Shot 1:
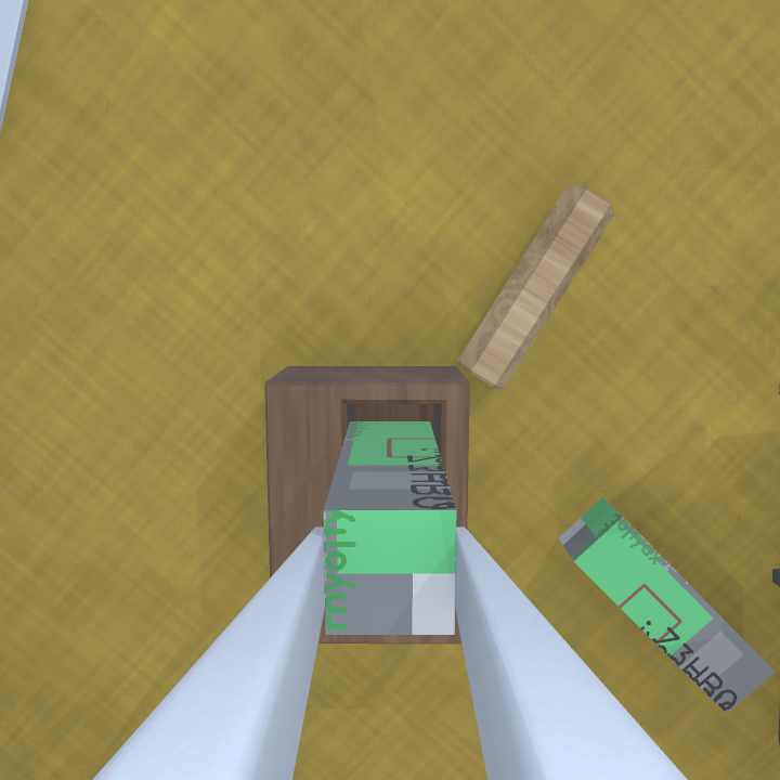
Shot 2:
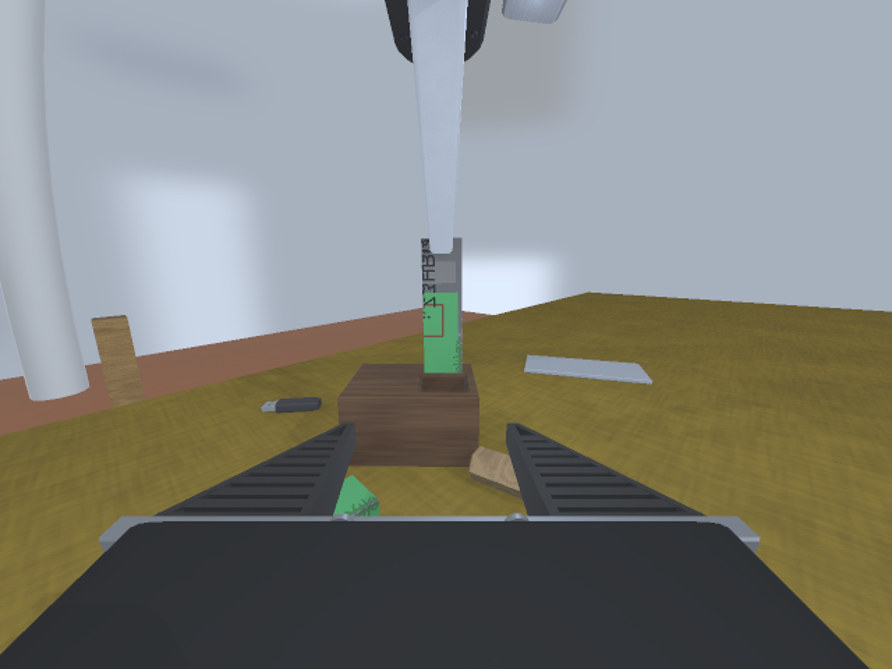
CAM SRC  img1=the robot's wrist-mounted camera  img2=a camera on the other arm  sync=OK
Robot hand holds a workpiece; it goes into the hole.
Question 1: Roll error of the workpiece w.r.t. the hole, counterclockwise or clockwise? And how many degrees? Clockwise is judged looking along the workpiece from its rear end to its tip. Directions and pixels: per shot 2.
0°
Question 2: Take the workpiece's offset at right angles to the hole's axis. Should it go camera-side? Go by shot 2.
Yes.
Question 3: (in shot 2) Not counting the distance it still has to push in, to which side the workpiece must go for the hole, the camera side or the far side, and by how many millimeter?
To the camera side, 1.2 mm.
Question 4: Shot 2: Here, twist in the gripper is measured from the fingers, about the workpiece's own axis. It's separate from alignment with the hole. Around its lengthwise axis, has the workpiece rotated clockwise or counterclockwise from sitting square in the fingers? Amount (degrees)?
0°
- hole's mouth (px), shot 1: (393, 451)
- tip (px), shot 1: (389, 459)
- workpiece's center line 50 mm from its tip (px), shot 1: (389, 512)
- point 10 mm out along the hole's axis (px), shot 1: (393, 458)
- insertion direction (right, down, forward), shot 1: [0.01, -0.14, 0.99]
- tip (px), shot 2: (443, 366)
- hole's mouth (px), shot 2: (443, 382)
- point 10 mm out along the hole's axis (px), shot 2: (443, 368)
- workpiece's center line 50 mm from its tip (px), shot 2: (442, 294)
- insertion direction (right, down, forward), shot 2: [0.02, 0.98, 0.21]
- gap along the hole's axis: 11.1 mm
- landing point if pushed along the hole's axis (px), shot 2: (443, 381)
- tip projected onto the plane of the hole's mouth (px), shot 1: (390, 451)
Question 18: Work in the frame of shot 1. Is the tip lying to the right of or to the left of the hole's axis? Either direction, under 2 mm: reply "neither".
neither
